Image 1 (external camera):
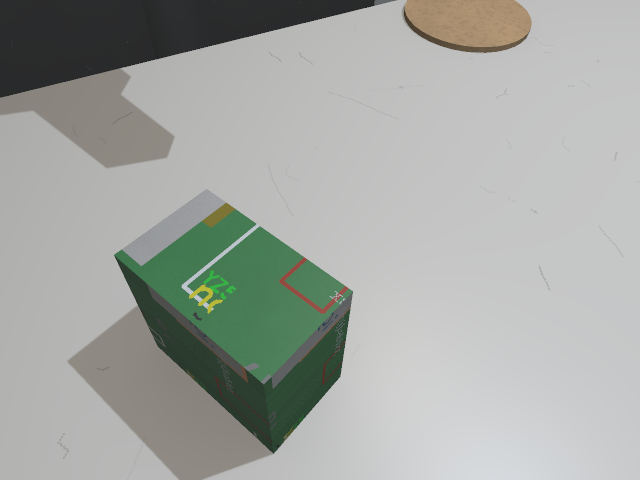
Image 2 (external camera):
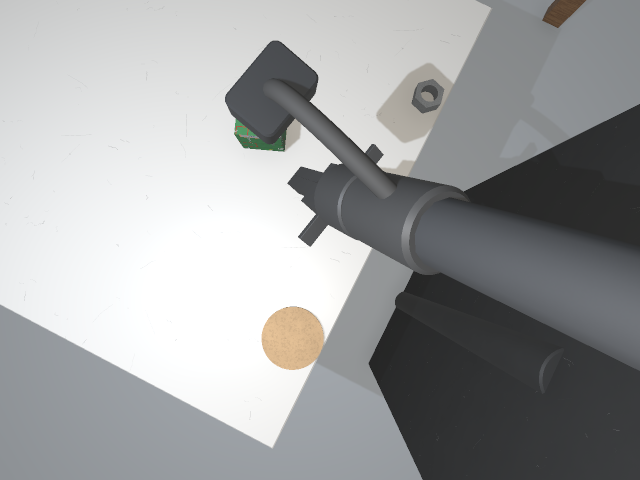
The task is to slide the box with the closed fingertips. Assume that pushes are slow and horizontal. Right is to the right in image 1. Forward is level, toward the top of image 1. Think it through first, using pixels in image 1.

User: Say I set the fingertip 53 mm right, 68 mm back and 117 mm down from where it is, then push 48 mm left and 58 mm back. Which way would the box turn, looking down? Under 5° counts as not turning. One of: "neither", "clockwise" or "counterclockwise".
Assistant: Center of mass: (240, 323)
Path: (390, 264) to (266, 396)
Looking along the push, its line passes 17 mm left of the center of mass.
Pushing on the left turns it clockwise.
Answer: clockwise
